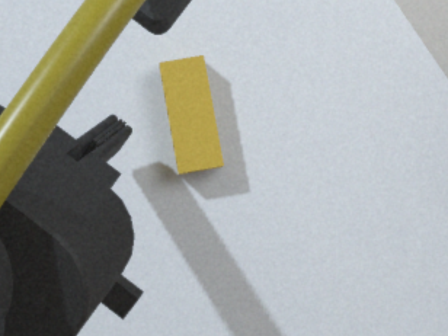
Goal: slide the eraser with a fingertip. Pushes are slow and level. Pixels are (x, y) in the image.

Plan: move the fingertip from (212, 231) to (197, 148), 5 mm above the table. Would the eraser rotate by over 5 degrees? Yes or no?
No
